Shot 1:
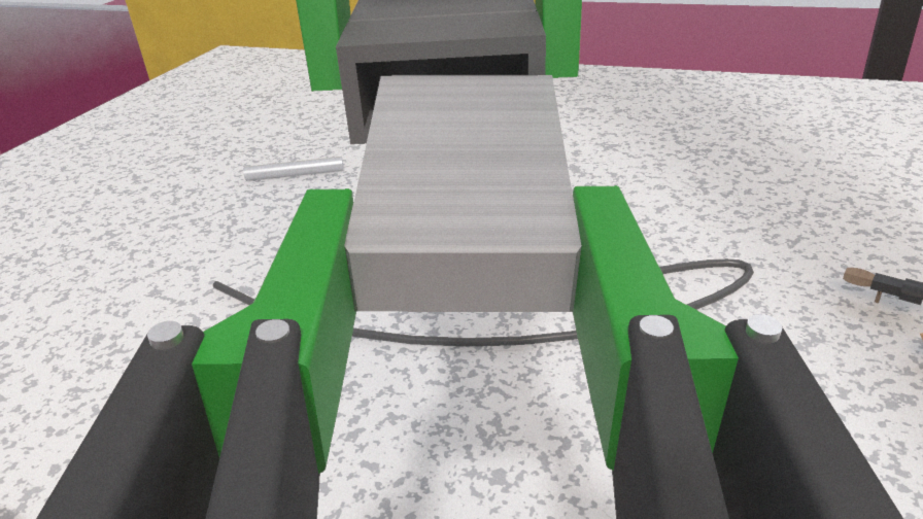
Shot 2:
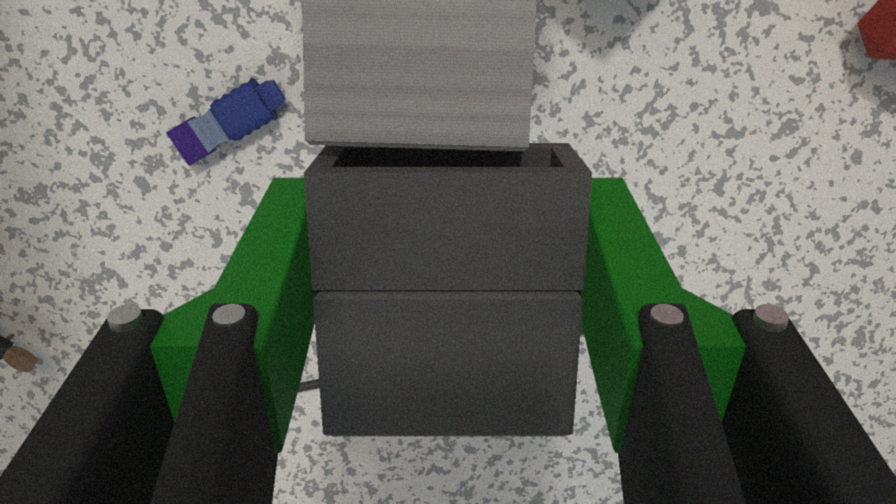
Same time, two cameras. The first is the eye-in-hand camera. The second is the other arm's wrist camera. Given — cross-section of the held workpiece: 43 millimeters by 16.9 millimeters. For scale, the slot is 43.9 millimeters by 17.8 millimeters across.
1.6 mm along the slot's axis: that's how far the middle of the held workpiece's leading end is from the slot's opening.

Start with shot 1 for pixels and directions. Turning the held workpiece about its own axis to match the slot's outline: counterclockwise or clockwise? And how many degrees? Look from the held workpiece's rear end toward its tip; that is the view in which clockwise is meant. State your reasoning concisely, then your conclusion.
Across its tip, its midline runs from (387, 104) to (546, 103)
Matched to the slot, that would run from (387, 107) to (546, 100)
So it's rolled about 3° clockwise
So: 3 deg counterclockwise

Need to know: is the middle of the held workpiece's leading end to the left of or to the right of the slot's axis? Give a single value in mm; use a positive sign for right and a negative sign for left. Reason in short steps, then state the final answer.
Tip at (466, 104), slot at (443, 92)
Gap along the axis ≈ 1.6 mm
Pushed straight in, it lands at (466, 101)
Its miss has a component of 22.8 px right
Scale that way ≈ 3.83 px/mm
Offset = 22.8 / 3.83 = 6.0 mm
So: 6.0

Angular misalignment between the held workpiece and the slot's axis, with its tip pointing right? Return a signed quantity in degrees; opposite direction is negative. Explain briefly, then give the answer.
Tip at (466, 104)
50 mm back along its center line: (464, 222)
If it were straight, that would be at (468, 194)
The difference has a component of 4.0 px left
At about 4.88 px/mm, that's 4.0 / 4.88 = 0.8 mm
Its rear end leans asin(0.8 / 50) = 1° that way, so its tip points right
So: 1

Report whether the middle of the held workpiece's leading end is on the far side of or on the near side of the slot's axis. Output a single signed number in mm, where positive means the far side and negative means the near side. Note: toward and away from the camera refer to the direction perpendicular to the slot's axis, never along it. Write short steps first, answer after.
Shot 1: tip at (466, 104), slot at (443, 92)
Shot 2: tip at (419, 145), slot at (448, 156)
Let g be the gap along the axis, d the offset away from shot 1's camera, and s the offset to the right in shot 1
s ≈ 5.9 mm
In shot 1 it looks 2.7 mm out along the axis: 0.34 g + 0.94 d - 0.04 s = 2.7
In shot 2 it looks 2.2 mm out along the axis: 0.98 g + 0.22 d + 0.02 s = 2.2
Solving: g = 1.5 mm, d = 2.6 mm
So: 2.6

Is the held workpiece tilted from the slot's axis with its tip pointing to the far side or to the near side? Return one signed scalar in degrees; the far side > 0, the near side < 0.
-8

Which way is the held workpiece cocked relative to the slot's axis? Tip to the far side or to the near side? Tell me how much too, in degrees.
8 deg to the near side
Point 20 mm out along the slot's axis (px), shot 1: (442, 121)
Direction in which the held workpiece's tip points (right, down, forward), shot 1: [0.02, -0.66, 0.76]
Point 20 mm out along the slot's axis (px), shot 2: (448, 52)
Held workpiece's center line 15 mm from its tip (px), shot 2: (421, 69)
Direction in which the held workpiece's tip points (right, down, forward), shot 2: [-0.03, 0.98, 0.22]
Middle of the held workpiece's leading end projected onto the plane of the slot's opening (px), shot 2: (419, 153)

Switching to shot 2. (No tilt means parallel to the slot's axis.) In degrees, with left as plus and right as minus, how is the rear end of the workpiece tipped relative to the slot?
-2°

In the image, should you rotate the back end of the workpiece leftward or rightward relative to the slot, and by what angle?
Leftward, 2°
